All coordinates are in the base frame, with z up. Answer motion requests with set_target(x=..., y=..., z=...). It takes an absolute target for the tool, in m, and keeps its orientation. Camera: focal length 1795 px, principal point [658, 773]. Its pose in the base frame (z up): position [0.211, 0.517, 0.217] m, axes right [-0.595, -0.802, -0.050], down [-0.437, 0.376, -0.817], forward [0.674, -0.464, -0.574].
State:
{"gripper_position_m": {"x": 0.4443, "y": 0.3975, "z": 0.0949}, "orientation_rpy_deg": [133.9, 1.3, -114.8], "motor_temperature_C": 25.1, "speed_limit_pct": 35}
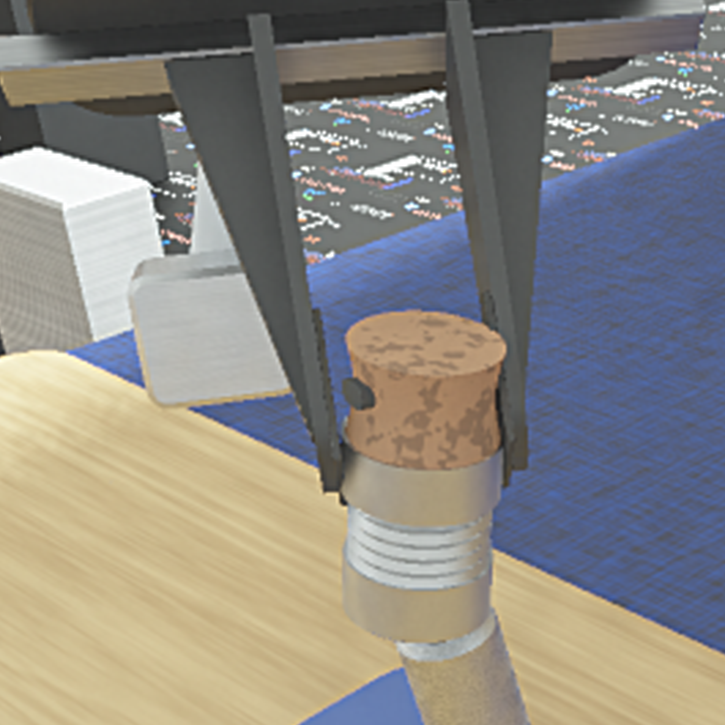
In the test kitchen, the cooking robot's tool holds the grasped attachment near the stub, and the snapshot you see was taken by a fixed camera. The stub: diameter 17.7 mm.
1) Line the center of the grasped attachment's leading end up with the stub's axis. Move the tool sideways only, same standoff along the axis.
set_target(x=0.4425, y=0.3946, z=0.0954)
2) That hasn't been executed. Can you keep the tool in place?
set_target(x=0.4443, y=0.3975, z=0.0949)
